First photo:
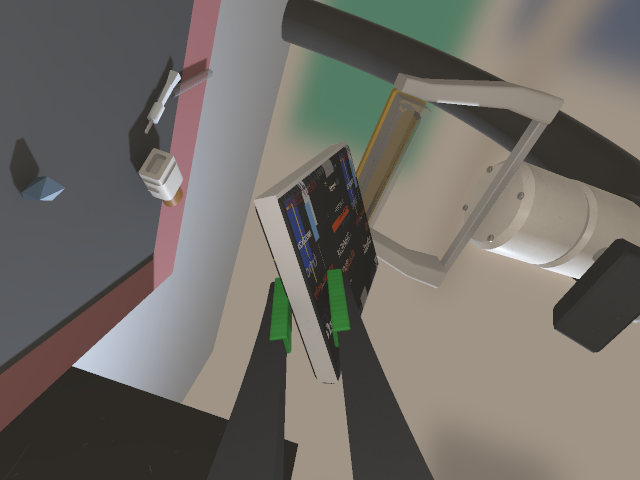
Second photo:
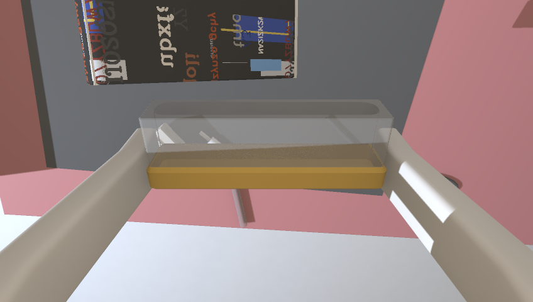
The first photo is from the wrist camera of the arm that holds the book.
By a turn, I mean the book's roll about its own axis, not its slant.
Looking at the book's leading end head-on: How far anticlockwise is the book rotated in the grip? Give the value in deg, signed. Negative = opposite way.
-8
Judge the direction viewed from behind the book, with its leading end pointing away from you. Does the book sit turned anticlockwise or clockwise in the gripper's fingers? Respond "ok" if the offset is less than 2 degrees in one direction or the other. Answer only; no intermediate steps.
Anticlockwise
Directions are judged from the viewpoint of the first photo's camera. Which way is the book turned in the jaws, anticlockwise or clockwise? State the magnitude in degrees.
Anticlockwise, 8 degrees
